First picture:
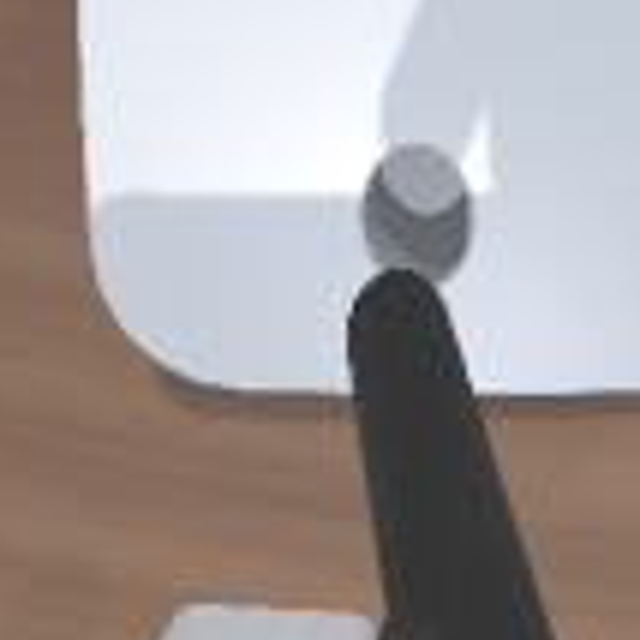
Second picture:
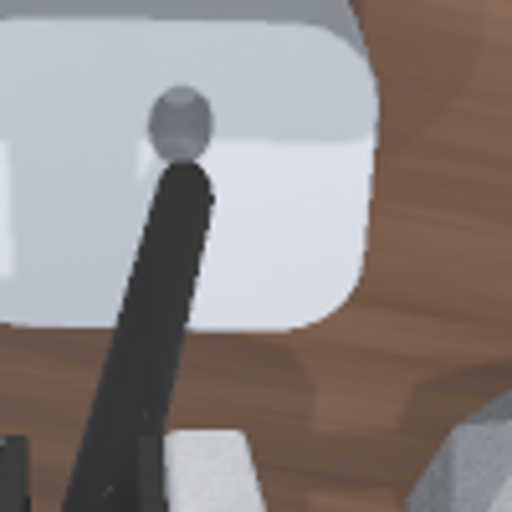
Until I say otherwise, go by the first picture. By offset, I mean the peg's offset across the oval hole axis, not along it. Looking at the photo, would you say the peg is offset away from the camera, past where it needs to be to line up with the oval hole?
Yes

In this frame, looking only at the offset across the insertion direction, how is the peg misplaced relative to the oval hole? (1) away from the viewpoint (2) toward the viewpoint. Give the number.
1

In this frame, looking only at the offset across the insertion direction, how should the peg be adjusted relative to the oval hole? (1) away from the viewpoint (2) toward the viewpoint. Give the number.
2

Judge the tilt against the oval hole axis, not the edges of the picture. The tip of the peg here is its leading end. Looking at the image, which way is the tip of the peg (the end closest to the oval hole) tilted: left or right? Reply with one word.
left

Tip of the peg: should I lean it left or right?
Right.
